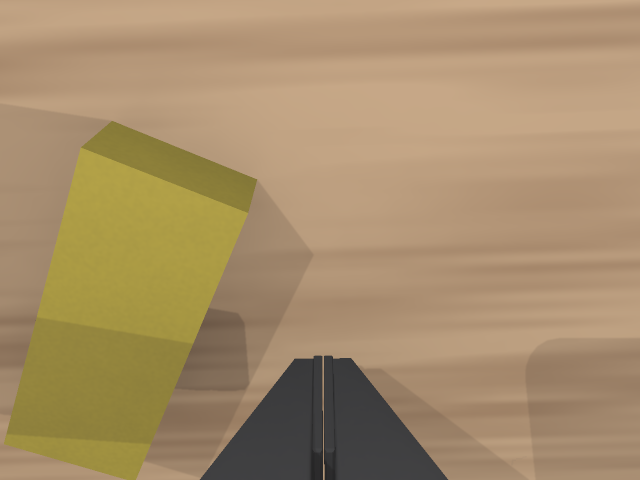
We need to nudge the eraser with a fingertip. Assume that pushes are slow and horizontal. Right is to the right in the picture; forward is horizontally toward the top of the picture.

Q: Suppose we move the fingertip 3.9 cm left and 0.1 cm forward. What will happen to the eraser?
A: It slides, and turns clockwise by about 40° (seen from above).

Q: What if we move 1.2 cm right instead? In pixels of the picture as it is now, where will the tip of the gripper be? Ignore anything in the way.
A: [396, 394]

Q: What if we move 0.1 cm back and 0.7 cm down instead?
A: [323, 372]
